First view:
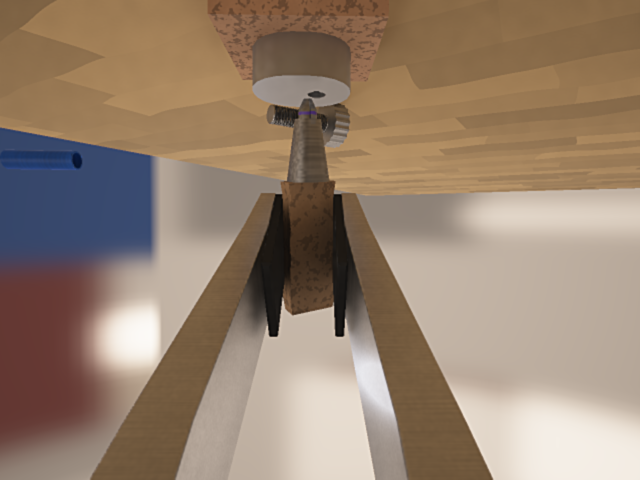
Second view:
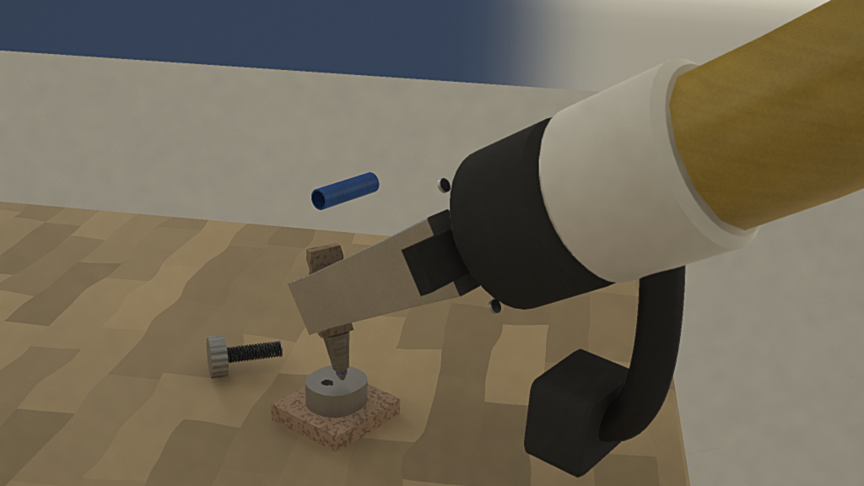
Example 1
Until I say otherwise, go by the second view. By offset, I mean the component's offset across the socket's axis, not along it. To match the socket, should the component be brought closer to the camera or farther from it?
Farther
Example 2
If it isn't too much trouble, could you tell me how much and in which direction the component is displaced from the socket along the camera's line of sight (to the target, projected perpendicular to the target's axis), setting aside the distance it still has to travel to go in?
3.1 mm toward the camera
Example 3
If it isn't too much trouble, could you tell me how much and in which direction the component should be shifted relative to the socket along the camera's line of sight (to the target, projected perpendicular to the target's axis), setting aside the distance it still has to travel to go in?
3.1 mm away from the camera
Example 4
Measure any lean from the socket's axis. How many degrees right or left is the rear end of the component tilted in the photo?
8° left.
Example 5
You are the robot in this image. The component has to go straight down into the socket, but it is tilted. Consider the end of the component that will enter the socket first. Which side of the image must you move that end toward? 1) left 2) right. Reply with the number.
1
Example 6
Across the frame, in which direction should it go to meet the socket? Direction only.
left
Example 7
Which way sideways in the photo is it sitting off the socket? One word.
right
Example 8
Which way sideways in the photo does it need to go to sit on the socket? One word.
left
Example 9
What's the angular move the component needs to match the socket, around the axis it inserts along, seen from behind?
28 degrees counterclockwise
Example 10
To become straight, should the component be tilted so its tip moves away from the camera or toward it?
It should be tilted so its tip moves away from the camera.
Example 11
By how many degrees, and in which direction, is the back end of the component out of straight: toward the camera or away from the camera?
6°, away from the camera
